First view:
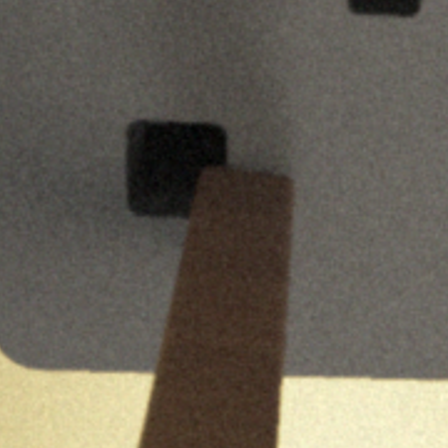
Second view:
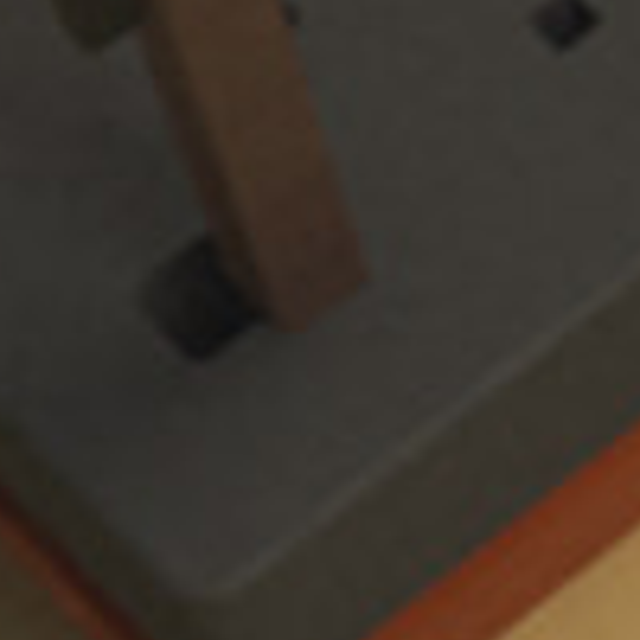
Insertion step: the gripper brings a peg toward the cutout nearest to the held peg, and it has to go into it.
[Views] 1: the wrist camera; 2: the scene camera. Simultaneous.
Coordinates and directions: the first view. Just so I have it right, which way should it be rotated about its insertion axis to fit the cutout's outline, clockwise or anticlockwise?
Anticlockwise

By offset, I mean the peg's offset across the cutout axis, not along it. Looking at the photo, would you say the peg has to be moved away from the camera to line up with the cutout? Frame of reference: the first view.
No

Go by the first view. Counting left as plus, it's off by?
-9.2 mm

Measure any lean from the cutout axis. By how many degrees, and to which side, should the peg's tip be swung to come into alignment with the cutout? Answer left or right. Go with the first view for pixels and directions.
2 degrees, left

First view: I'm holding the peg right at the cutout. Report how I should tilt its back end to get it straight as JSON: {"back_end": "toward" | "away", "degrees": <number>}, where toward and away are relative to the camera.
{"back_end": "toward", "degrees": 5}
